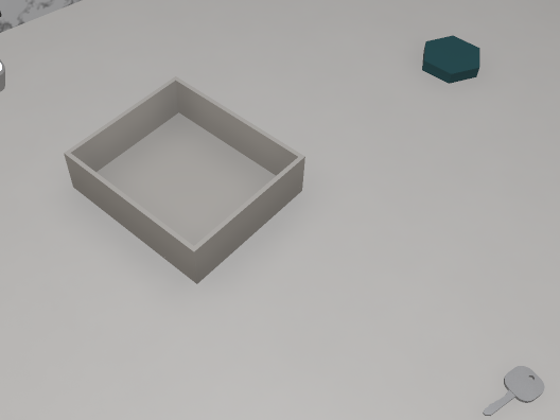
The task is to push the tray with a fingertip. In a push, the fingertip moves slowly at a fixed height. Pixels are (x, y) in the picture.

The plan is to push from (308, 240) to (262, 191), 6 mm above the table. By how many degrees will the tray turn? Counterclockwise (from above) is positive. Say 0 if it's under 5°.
12
